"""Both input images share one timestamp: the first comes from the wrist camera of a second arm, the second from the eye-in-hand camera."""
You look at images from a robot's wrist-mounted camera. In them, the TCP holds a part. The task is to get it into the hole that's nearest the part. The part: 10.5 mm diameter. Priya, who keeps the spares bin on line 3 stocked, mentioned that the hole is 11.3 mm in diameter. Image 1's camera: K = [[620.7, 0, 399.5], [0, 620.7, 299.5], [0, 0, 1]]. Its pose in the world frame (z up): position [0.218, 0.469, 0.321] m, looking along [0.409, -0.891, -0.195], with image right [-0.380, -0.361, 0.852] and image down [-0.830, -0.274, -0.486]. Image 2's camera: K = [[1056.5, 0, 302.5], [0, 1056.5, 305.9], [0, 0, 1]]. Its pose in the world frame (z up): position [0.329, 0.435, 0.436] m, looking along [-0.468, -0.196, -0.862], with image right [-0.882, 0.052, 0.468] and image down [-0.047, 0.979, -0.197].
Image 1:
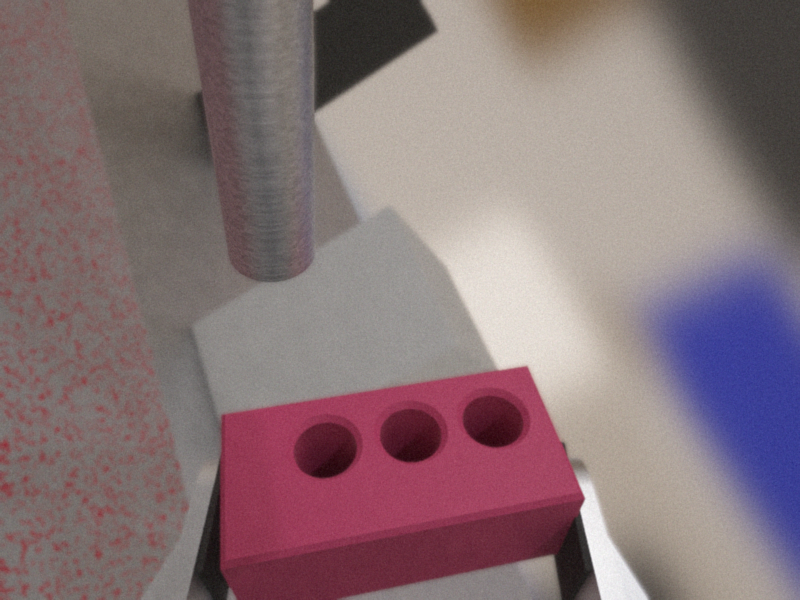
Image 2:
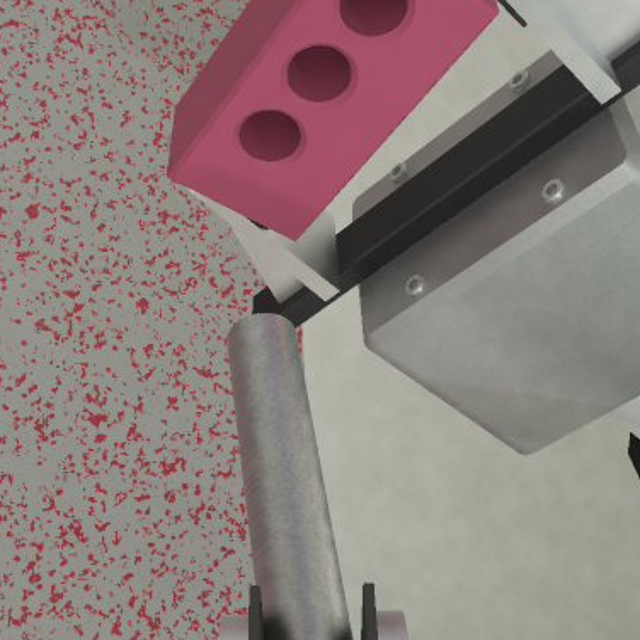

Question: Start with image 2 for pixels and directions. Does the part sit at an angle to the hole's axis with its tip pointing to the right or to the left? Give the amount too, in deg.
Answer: 6.7 degrees left

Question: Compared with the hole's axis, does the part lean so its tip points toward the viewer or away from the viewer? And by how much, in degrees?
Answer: 1.1 degrees away

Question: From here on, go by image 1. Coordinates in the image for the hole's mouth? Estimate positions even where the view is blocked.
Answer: (324, 446)

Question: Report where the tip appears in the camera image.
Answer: (272, 250)

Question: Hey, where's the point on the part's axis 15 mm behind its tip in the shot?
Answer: (263, 148)

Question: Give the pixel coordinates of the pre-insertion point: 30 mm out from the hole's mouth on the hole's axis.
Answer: (307, 334)

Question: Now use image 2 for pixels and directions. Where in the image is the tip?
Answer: (261, 338)

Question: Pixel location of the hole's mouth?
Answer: (269, 140)

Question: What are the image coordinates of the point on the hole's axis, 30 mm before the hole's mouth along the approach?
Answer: (268, 251)

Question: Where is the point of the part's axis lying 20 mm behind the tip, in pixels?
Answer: (277, 442)

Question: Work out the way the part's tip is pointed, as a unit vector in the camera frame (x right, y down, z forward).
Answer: [-0.14, -0.69, 0.71]

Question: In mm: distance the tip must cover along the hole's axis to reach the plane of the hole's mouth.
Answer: 46.8 mm

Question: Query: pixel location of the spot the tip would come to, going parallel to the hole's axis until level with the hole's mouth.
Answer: (264, 150)

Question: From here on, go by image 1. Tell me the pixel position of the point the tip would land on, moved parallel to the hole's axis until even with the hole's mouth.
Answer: (310, 451)

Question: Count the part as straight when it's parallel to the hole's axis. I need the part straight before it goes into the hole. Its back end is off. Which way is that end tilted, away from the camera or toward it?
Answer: Toward the camera.
